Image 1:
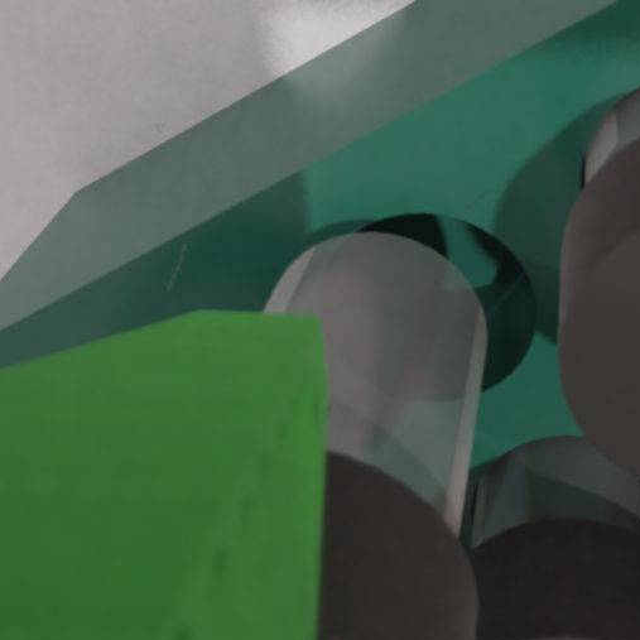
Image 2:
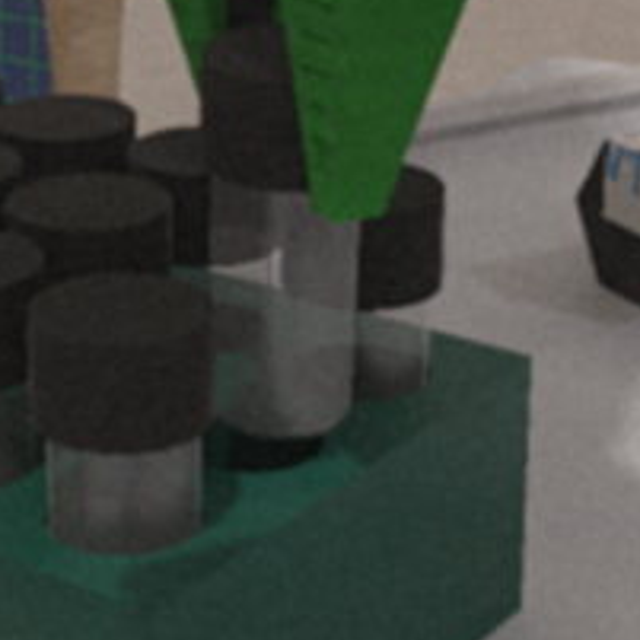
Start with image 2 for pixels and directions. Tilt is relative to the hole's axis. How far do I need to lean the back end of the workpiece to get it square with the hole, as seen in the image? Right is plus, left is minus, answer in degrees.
-2°
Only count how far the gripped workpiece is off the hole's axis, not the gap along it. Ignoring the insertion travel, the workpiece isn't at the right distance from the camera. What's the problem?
It's too far from the camera.
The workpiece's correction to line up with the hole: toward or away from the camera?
Toward
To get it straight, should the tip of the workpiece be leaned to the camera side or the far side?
Lean it 3° to the camera side.
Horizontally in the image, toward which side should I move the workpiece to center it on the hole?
The left.
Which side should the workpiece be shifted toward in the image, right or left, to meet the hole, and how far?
Left, 3.3 mm
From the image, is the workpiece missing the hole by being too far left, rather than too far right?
No
